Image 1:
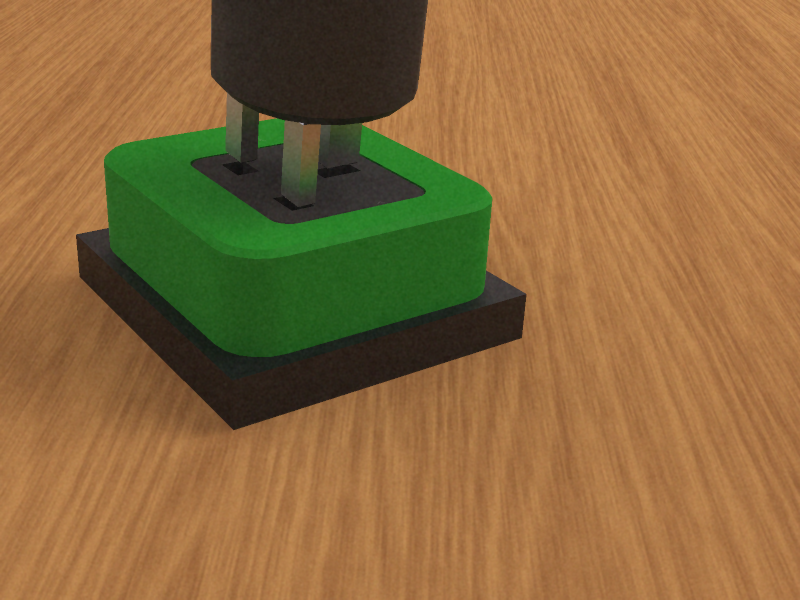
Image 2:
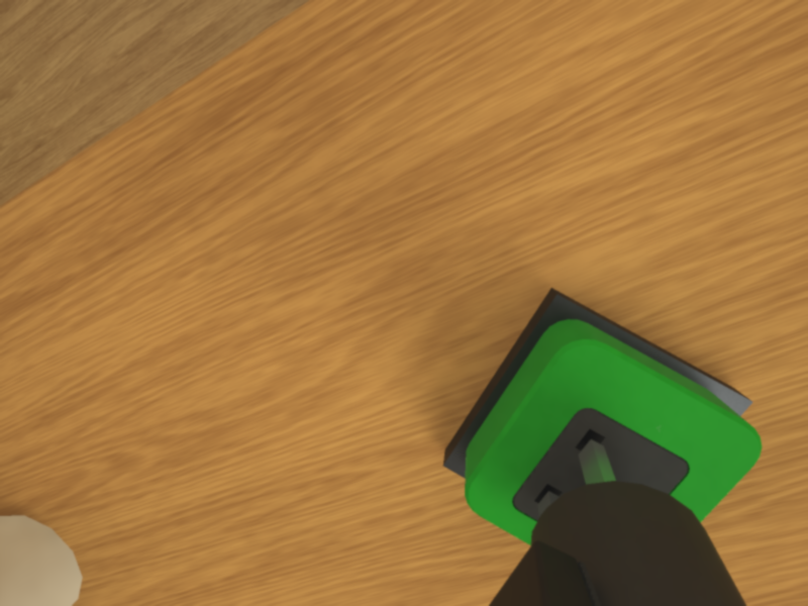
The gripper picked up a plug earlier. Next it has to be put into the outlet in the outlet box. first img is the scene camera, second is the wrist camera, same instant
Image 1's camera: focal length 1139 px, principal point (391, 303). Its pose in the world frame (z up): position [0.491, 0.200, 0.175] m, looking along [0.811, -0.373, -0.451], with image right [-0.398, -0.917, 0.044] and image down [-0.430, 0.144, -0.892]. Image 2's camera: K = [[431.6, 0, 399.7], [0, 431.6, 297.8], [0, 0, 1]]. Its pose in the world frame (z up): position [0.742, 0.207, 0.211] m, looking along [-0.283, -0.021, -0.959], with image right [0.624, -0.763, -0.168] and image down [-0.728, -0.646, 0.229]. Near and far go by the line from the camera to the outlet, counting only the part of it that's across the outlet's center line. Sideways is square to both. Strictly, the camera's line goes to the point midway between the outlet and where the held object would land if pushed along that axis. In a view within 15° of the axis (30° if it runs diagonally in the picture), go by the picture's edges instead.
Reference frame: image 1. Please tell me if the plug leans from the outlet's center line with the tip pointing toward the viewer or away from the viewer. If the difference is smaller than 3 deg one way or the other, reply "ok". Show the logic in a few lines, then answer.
If it were straight, the plug would be seen about 70° from end-on
It's seen about 65° from end-on
Its rear end leans 70 - 65 = 5° toward the viewer, so its tip points away from the viewer
Answer: away
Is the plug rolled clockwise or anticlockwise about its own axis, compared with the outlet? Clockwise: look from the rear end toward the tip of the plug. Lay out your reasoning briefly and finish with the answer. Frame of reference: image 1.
Across its tip, its midline runs from (260, 179) to (353, 160)
Matched to the outlet, that would run from (259, 179) to (354, 160)
So it's rolled about 2° anticlockwise
Answer: anticlockwise
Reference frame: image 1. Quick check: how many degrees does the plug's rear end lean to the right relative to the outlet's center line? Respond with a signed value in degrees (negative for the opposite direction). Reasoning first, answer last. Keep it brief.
Tip at (307, 169)
30 mm back along its center line: (317, 29)
If it were straight, that would be at (309, 25)
The difference has a component of 8.0 px to the right
At about 5.15 px/mm, that's 8.0 / 5.15 = 1.6 mm
Its rear end leans asin(1.6 / 30) = 3° that way, so its tip points to the left
Answer: 3
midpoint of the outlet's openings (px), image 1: (306, 176)
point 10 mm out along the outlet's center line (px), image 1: (306, 130)
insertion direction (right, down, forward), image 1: [-0.04, 0.89, 0.45]
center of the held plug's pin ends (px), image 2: (598, 490)
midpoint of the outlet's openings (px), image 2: (596, 486)
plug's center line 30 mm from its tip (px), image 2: (625, 585)
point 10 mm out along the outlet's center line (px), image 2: (606, 509)
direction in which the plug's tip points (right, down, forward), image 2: [0.21, -0.31, 0.93]
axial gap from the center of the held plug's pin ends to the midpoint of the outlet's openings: 1.6 mm
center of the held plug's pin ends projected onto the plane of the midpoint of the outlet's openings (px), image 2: (596, 487)
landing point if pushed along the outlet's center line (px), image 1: (307, 176)
